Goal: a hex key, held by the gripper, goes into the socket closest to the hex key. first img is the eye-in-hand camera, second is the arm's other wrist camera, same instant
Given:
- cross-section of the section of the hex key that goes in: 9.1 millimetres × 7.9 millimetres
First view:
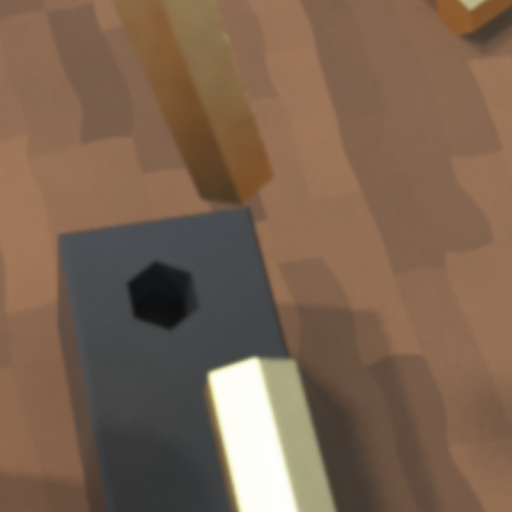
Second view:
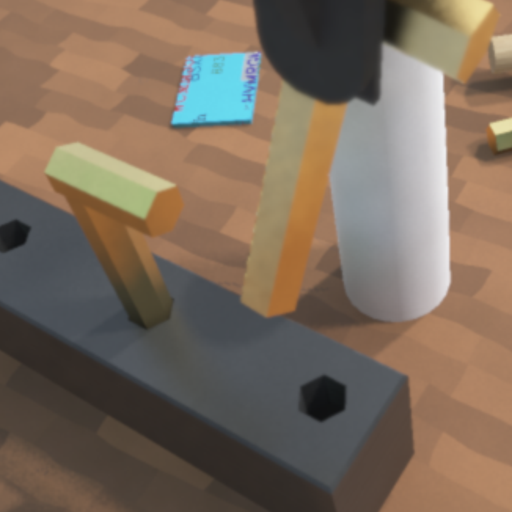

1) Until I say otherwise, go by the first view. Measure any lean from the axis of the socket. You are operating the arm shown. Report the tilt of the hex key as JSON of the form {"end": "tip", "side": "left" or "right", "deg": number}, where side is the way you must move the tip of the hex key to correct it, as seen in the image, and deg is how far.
{"end": "tip", "side": "left", "deg": 21}

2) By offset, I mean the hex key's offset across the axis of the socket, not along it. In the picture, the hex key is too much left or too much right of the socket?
Too much right

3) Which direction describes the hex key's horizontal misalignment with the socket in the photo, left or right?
Right

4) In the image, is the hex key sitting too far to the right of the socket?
Yes

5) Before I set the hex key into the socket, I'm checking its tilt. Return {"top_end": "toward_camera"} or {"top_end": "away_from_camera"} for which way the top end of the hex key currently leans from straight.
{"top_end": "away_from_camera"}

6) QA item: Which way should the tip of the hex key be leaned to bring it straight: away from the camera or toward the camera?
The tip should be leaned 2° away from the camera.
